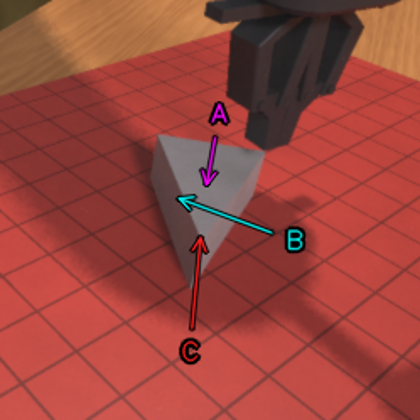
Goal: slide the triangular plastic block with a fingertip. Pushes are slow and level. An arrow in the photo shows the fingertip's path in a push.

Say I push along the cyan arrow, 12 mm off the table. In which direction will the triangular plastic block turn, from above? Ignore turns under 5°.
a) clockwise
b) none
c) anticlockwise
a
